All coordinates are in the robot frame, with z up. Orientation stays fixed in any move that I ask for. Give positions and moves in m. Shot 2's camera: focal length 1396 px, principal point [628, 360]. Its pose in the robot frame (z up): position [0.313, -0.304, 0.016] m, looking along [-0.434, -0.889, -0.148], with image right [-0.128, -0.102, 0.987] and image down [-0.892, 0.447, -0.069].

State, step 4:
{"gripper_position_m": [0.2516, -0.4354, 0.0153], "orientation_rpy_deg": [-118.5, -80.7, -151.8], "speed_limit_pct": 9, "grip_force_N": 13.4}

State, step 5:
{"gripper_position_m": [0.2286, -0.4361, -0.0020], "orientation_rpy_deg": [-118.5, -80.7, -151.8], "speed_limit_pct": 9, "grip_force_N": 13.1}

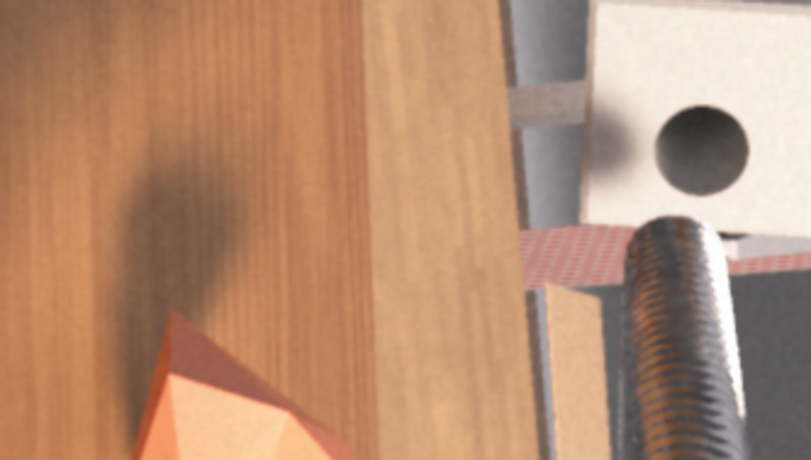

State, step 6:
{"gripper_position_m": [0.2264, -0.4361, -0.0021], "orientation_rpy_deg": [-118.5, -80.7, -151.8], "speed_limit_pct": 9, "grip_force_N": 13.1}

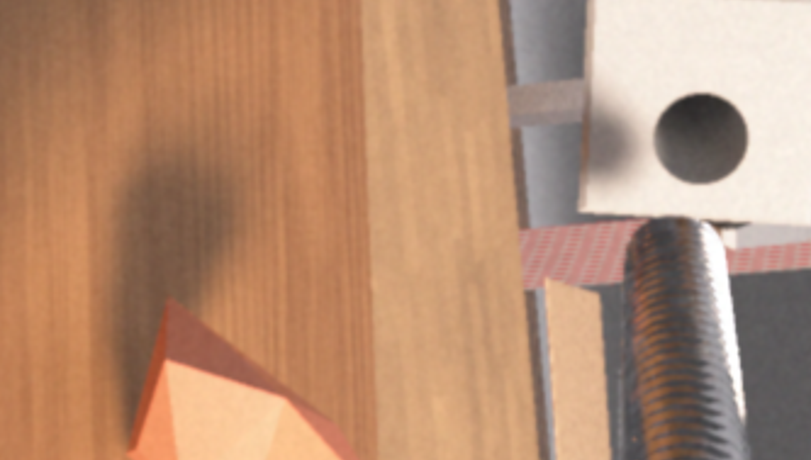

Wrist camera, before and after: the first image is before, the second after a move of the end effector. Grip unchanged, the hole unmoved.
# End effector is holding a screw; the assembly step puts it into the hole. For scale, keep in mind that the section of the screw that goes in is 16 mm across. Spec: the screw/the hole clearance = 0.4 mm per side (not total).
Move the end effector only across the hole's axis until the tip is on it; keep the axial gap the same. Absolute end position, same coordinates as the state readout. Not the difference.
[0.2359, -0.4366, 0.0039]

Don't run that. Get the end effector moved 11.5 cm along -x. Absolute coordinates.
[0.1114, -0.4361, -0.0021]

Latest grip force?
13.1 N

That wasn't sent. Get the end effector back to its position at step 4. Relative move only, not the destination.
[0.0252, 0.0007, 0.0174]
